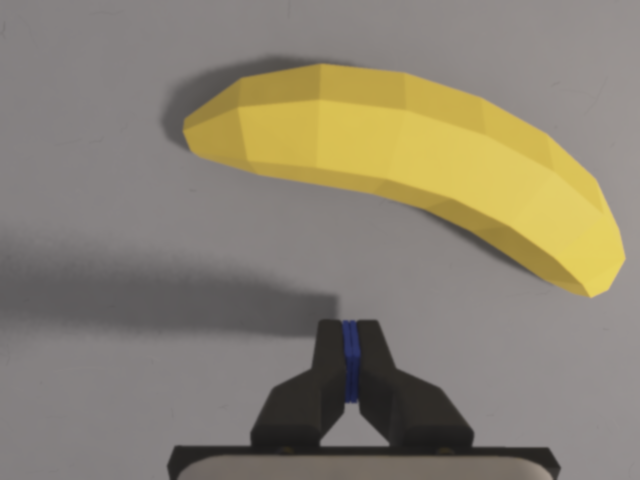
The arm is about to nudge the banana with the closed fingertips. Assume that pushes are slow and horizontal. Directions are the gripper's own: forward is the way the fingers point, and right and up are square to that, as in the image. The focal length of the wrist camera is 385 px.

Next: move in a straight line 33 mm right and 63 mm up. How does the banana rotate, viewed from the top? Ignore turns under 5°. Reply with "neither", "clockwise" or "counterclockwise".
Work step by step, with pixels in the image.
The push goes from [347, 342] to [474, 159].
In the image, it goes mostly up.
The center of mass is at [440, 172].
The push's line passes right of the center of mass.
Pushing up, right of the center of mass, turns it counterclockwise.
Answer: counterclockwise

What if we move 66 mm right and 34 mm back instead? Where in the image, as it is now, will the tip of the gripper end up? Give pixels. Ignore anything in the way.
[609, 427]

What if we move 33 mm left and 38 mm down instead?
[259, 422]
